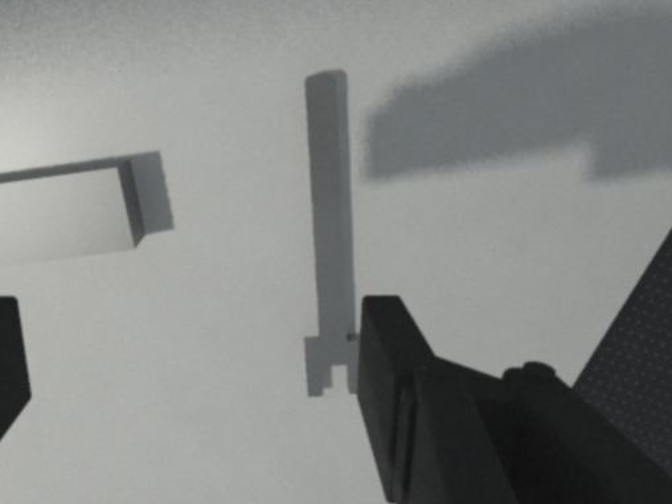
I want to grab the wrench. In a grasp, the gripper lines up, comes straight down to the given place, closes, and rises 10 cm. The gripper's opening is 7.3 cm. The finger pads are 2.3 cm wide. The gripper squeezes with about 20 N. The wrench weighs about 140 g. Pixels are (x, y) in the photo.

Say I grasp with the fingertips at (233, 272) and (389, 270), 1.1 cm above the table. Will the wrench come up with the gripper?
No
